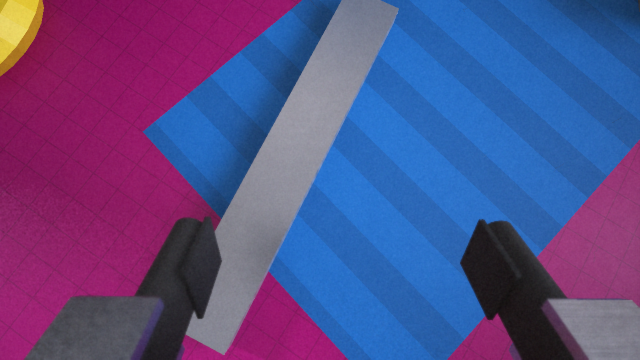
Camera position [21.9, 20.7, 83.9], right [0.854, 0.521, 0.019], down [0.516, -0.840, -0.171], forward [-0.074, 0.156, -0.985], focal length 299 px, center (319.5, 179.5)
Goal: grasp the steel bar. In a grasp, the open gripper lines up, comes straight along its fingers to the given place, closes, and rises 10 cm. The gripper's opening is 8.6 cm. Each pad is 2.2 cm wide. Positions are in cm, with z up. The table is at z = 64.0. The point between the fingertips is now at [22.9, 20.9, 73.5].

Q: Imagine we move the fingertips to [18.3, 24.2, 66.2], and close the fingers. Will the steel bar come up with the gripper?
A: No

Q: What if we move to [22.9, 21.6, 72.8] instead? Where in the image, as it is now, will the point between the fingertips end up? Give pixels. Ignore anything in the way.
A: [350, 225]

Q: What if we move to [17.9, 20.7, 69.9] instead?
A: [244, 187]

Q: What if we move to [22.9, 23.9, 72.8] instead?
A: [381, 171]

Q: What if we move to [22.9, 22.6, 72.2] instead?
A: [361, 203]

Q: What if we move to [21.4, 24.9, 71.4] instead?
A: [357, 141]

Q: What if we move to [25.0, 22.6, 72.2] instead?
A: [408, 230]

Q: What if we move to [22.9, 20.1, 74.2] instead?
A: [332, 264]

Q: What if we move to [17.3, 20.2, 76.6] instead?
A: [150, 153]
